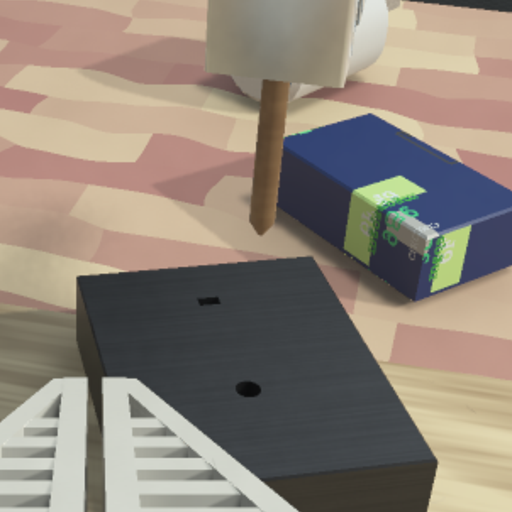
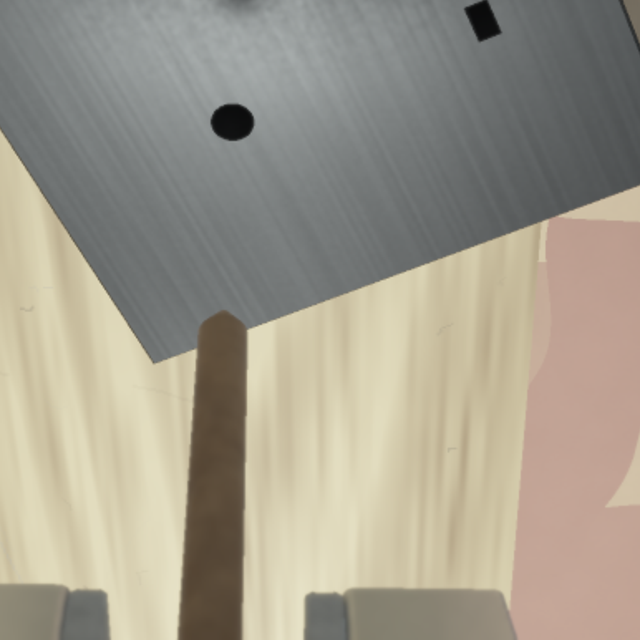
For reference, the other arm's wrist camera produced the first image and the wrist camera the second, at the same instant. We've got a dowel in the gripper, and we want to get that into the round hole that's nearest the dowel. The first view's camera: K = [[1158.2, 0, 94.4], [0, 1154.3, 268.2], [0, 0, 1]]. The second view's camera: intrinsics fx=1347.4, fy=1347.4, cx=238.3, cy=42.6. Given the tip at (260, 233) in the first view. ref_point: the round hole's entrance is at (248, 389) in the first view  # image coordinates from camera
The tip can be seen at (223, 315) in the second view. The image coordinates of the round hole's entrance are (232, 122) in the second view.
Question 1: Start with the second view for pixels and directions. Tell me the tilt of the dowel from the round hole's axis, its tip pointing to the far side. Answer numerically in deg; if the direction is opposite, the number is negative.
0
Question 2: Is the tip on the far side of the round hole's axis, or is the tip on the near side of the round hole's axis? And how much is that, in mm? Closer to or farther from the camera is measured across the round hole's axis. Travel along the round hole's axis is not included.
Near side, 1 mm
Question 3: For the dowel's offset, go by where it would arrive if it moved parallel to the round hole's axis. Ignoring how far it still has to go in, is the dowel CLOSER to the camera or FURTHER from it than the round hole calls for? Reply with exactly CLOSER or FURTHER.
CLOSER
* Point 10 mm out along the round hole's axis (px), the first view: (252, 344)
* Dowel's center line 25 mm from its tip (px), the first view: (274, 95)
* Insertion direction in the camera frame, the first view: [-0.01, 0.84, 0.54]
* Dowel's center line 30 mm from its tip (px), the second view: (211, 610)
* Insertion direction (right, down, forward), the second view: [0.02, -0.46, 0.89]
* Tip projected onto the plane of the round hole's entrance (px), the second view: (232, 117)
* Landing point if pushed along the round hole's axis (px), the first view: (244, 388)
